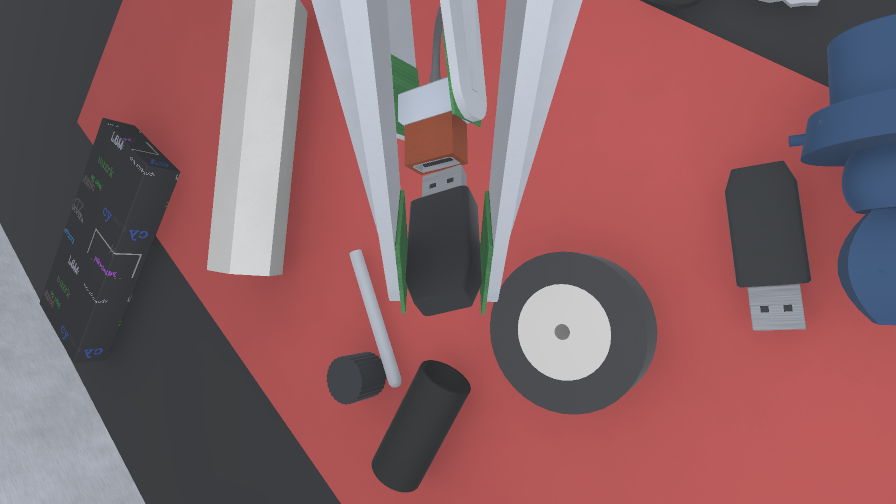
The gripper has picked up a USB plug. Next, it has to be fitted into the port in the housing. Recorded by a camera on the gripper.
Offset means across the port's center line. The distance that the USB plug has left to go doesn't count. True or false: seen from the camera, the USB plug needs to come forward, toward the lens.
False
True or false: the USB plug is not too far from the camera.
True
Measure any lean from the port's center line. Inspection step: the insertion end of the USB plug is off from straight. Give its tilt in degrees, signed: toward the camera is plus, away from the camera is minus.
-28°
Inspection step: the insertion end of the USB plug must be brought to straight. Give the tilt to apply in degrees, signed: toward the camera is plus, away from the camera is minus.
28°
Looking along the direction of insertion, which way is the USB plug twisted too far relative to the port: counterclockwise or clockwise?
clockwise
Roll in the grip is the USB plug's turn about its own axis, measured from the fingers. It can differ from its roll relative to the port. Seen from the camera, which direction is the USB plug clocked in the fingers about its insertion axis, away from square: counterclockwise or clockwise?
counterclockwise
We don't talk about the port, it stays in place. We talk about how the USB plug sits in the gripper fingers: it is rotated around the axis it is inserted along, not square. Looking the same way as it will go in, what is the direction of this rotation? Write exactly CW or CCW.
CCW
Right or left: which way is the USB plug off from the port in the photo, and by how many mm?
Right, 2 mm
